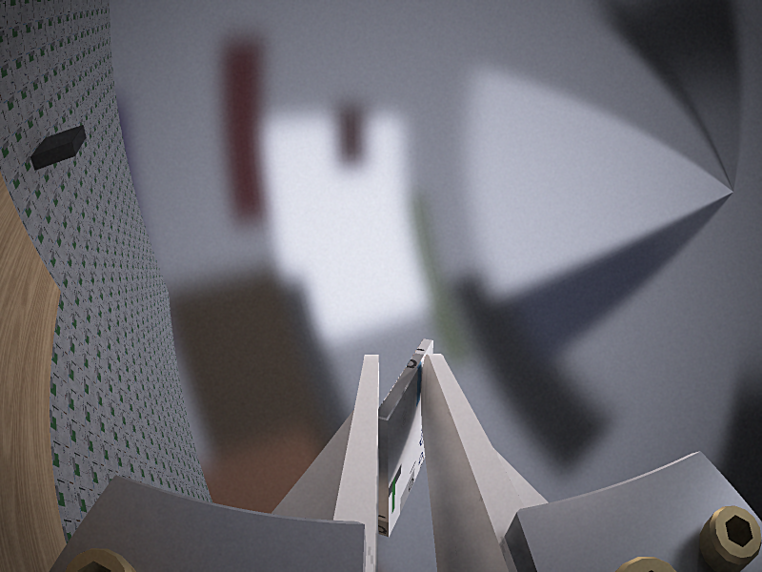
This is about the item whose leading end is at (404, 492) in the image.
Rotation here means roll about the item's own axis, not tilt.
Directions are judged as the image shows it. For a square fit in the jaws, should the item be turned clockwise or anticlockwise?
anticlockwise
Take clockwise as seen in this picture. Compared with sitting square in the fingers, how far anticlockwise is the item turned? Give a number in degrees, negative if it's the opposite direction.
-22
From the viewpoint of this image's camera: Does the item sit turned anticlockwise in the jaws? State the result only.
no
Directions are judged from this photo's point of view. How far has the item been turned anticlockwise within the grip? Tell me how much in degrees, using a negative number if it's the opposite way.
-22
